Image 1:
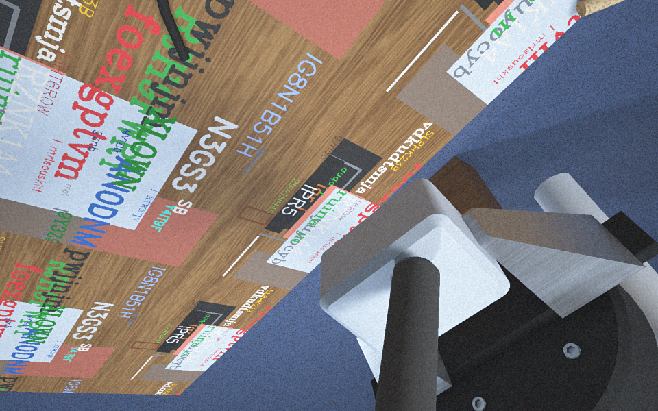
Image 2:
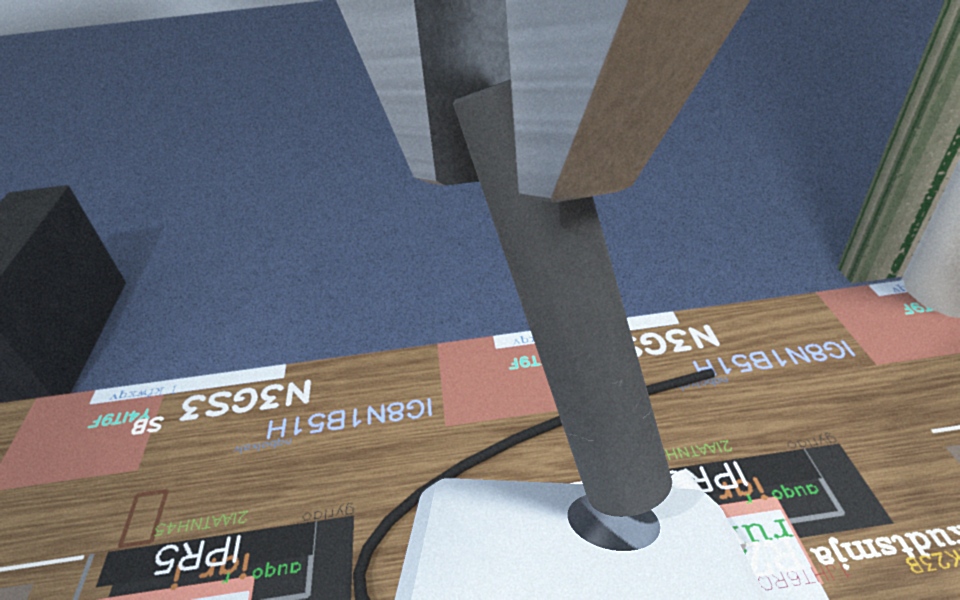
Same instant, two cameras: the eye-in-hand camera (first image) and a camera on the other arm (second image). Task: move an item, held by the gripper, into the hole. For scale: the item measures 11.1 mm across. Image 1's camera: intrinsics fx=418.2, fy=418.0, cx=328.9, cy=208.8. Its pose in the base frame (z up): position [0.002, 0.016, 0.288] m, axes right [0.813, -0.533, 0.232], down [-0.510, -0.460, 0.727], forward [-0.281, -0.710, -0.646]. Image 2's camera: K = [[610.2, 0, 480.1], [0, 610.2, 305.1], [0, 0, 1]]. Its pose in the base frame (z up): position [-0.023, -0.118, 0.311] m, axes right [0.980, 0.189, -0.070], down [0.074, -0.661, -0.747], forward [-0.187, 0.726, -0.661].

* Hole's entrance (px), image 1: [413, 275]
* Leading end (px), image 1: [416, 273]
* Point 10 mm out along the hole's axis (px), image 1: [421, 302]
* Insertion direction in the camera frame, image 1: [0.00, -0.48, 0.88]
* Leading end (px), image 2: [628, 486]
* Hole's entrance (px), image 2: [613, 519]
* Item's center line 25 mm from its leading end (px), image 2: [575, 314]
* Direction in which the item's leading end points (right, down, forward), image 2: [0.32, 0.89, 0.32]
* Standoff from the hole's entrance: 3.4 mm
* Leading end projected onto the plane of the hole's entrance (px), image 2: [626, 508]
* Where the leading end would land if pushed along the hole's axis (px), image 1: [413, 265]

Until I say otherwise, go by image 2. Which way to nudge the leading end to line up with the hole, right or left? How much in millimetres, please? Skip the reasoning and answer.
1.5 mm left

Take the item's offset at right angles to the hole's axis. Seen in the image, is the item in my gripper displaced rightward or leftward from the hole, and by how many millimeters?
Rightward, 1.5 mm

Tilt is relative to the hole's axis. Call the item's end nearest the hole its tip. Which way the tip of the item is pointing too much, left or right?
It points too much to the right.

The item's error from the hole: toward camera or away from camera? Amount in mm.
Away from camera, 2.8 mm.

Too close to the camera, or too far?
Too far.

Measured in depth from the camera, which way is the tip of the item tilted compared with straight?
Away from the camera

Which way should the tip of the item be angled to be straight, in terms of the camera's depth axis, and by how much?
Toward the camera, 7.1°

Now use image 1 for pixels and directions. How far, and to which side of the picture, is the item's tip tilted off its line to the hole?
16.3° to the right

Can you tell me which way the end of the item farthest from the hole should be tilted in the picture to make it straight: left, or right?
Right

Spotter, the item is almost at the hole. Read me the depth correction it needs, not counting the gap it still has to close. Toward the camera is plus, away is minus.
-3.1 mm

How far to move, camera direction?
3.1 mm away from the camera.
